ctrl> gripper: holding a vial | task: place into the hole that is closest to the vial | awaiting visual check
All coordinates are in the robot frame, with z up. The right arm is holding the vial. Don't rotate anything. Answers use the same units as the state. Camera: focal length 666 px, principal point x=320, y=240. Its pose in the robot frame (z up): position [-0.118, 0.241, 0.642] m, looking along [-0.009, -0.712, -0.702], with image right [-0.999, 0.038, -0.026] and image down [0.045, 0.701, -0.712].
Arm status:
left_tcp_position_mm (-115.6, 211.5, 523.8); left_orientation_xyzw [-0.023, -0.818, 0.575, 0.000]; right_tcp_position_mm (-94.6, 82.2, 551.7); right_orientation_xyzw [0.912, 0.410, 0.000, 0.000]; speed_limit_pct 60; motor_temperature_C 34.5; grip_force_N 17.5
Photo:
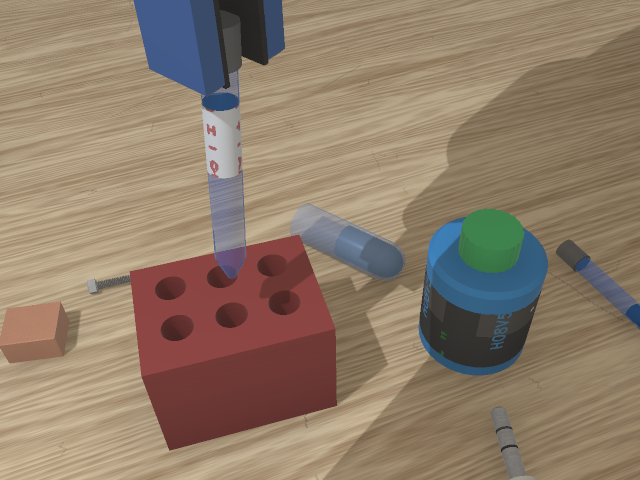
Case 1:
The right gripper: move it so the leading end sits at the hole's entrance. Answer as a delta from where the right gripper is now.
(2.4, 0.6, -19.9)
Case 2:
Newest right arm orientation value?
[0.912, 0.410, 0.000, 0.000]
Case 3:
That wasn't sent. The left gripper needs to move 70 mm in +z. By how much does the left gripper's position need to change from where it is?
(0.0, 0.0, 70.0)
